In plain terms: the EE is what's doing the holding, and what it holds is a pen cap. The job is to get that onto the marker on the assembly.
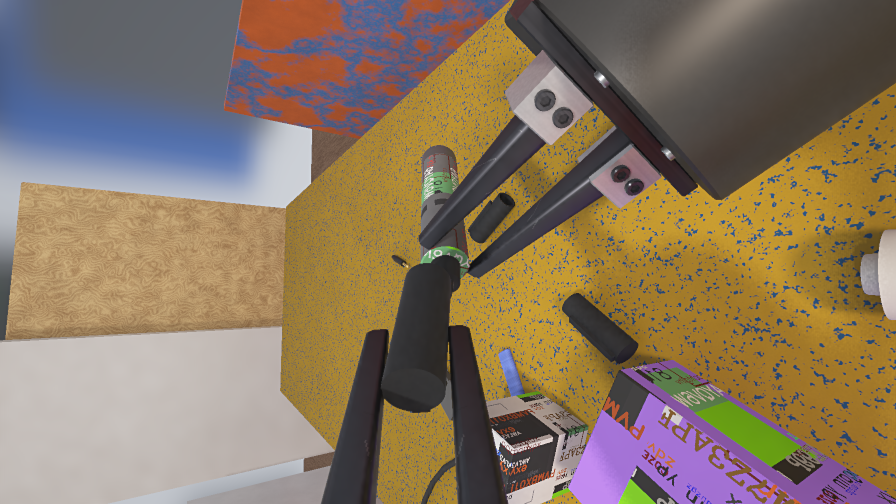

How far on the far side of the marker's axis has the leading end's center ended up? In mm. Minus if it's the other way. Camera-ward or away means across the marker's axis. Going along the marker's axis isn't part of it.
-9.2
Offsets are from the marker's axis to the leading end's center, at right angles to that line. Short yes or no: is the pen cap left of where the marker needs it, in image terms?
Yes
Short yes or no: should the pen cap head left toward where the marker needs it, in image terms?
No
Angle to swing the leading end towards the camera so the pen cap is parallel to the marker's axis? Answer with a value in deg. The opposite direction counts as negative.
8
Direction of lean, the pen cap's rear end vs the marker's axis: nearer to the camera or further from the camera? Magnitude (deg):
nearer, 8°
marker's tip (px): (446,296)
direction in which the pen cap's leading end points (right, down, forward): [0.04, -0.52, 0.85]
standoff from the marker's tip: 1.4 mm
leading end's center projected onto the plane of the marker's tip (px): (428,279)
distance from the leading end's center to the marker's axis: 11.4 mm
